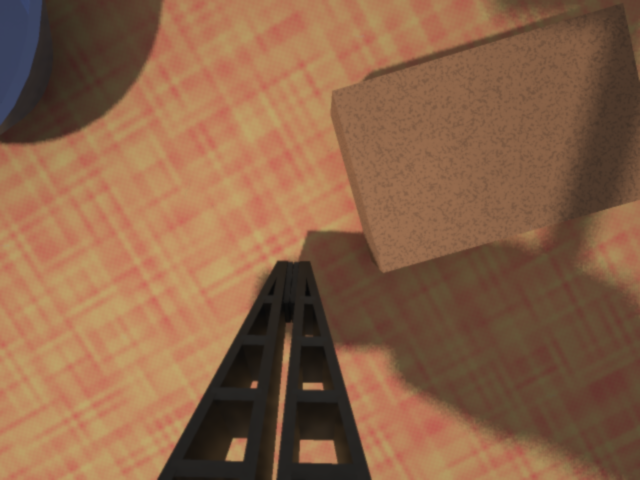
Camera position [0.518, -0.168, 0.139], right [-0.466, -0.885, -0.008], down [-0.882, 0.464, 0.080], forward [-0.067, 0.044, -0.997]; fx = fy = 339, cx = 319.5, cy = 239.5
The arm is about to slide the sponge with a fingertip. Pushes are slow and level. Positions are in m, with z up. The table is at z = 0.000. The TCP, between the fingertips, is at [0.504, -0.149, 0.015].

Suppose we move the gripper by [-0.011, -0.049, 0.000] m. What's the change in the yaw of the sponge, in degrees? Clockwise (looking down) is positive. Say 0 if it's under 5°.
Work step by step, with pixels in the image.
The push goes from [294, 272] to [424, 236].
In the image, it goes mostly right.
The center of mass is at [480, 149].
The push's line passes below the center of mass.
Pushing right, below the center of mass, turns it counterclockwise.
Answer: -13
